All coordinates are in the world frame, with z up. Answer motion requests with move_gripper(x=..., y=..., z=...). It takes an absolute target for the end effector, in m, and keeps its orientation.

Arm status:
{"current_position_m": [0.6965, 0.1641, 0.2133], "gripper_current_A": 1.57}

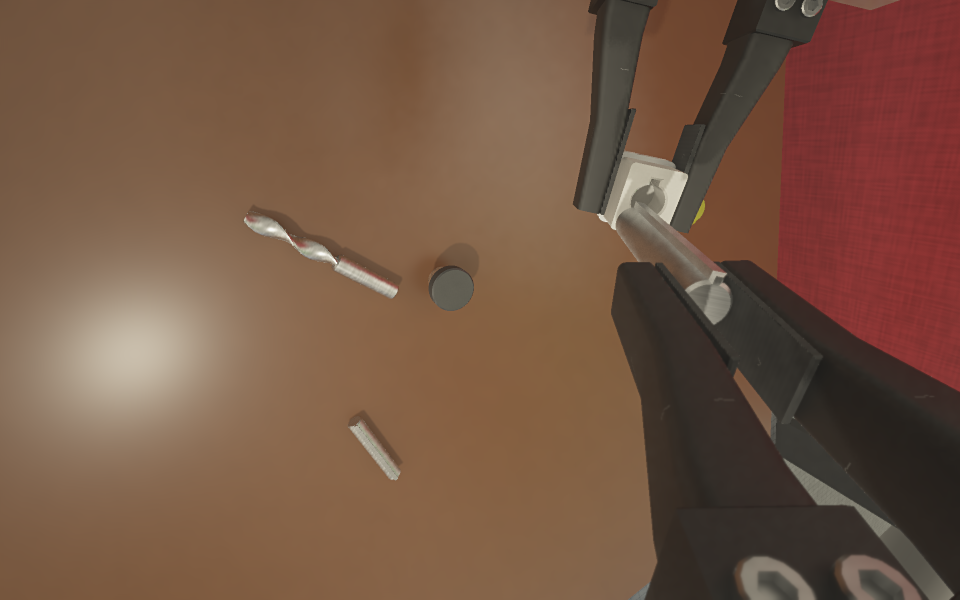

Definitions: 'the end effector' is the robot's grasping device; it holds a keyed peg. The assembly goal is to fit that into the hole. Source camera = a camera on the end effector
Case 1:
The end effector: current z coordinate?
0.2133 m
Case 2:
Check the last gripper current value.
1.57 A
